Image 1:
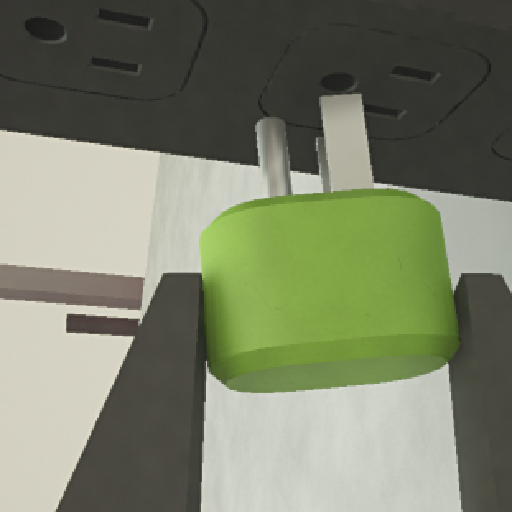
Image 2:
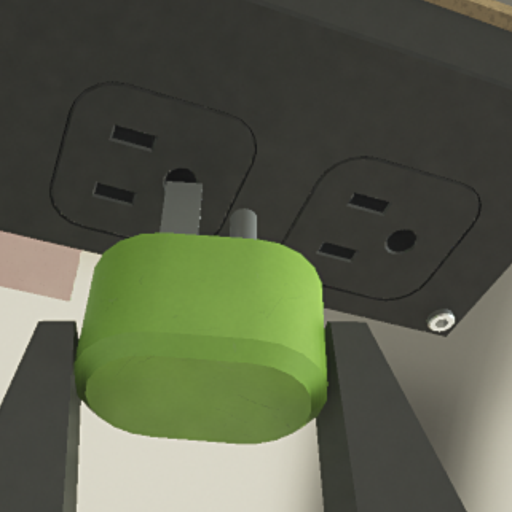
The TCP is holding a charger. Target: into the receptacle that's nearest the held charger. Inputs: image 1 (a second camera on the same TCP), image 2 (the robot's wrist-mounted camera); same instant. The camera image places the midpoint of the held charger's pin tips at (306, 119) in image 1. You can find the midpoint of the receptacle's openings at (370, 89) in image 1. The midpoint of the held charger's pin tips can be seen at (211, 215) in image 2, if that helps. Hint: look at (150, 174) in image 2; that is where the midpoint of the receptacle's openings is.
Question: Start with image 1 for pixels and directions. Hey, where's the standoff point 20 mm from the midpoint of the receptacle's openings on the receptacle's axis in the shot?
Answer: (373, 199)

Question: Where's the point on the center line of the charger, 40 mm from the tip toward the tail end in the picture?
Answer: (333, 356)

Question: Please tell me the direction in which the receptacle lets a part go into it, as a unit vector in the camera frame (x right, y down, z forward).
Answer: [0.00, -0.97, 0.24]

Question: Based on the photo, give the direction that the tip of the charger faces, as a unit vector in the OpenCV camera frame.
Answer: [-0.10, -0.96, 0.26]

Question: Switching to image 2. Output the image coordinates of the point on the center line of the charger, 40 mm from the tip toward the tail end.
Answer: (198, 387)

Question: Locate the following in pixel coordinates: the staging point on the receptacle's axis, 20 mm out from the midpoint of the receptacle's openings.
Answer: (150, 245)

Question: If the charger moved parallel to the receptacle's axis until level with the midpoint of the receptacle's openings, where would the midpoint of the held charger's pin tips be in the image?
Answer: (209, 190)

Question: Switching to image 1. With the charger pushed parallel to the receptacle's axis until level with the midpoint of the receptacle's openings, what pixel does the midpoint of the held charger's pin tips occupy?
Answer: (305, 78)

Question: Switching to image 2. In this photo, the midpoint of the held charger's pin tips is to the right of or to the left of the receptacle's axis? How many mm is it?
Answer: right, 11 mm

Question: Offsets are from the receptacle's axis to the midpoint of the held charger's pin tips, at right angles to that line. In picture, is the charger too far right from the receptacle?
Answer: Yes

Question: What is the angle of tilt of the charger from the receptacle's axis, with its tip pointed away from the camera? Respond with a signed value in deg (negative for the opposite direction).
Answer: -1

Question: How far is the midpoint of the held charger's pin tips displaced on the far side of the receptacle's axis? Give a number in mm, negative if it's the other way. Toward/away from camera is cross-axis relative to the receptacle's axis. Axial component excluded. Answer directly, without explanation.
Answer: 4

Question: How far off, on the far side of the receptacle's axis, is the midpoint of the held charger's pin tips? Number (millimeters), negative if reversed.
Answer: 4

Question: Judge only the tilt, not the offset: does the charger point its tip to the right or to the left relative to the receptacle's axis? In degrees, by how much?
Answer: right, 6 degrees

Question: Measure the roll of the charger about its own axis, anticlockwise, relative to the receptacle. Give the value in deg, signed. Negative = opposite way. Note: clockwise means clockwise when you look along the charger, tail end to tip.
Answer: 17

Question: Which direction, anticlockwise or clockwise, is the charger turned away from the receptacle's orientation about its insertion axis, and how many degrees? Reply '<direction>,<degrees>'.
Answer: anticlockwise,17

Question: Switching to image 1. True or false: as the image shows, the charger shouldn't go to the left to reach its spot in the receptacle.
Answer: True

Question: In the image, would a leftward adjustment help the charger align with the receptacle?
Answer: No

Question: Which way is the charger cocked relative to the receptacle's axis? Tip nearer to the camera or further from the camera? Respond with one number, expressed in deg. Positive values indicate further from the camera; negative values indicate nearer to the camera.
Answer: 1
